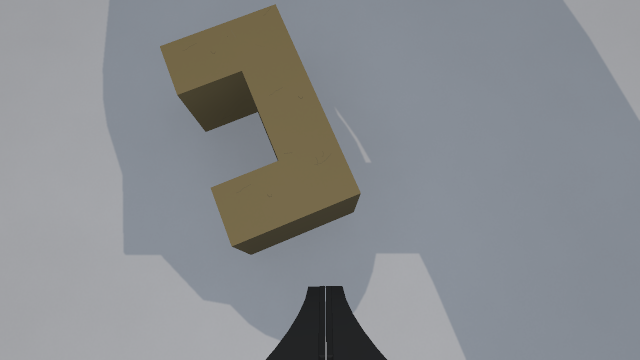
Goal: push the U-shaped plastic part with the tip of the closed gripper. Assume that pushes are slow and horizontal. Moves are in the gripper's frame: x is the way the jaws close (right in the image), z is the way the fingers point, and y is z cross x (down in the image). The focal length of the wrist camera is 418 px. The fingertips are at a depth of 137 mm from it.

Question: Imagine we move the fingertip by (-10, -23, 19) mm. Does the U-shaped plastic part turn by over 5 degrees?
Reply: No.

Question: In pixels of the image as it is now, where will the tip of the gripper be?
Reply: (294, 200)
